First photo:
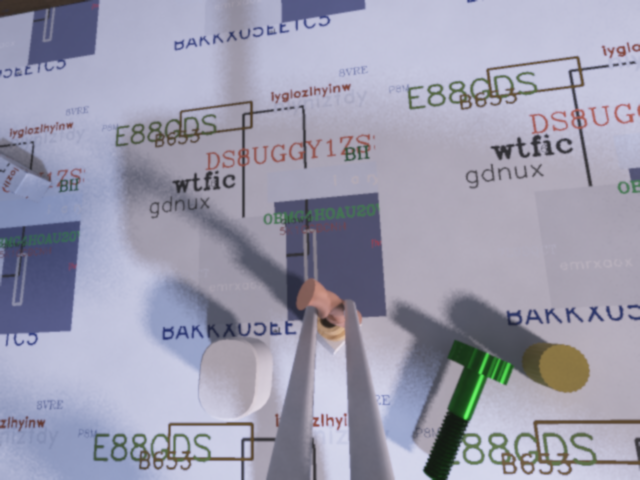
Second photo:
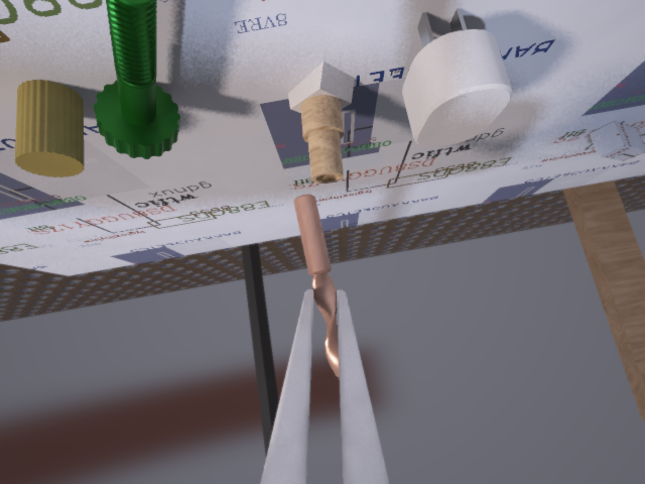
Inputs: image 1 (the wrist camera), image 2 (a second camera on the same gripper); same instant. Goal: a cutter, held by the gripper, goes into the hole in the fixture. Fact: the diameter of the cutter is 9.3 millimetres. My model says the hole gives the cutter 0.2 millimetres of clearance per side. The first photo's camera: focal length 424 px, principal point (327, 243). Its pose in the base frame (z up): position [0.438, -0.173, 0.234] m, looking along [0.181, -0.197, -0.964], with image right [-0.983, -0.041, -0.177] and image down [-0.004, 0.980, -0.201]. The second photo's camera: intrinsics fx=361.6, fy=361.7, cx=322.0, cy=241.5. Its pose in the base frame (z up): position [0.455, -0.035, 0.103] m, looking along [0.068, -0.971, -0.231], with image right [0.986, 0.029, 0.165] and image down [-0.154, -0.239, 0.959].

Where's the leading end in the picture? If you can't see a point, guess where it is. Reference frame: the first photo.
(351, 319)
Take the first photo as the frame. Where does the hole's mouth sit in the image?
(329, 317)
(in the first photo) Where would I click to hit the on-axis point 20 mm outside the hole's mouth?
(324, 311)
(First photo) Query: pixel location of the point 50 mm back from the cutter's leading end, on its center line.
(325, 304)
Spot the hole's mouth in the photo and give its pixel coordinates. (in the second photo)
(327, 178)
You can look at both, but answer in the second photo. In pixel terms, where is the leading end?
(304, 197)
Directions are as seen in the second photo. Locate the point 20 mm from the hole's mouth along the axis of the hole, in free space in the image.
(331, 224)
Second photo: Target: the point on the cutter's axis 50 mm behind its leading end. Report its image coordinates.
(330, 316)
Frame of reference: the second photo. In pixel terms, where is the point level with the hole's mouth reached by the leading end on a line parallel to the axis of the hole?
(302, 178)
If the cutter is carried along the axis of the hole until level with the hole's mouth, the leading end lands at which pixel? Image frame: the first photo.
(352, 321)
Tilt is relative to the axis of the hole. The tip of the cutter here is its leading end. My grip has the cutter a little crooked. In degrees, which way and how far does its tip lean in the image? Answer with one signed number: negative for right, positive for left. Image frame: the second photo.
7°
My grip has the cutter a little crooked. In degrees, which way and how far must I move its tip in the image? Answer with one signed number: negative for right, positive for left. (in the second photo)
-7°
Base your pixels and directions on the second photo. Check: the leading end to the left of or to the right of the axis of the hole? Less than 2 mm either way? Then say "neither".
left
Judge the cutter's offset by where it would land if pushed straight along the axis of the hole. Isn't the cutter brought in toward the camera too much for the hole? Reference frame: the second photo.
Yes
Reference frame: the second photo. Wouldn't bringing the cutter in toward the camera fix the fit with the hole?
No
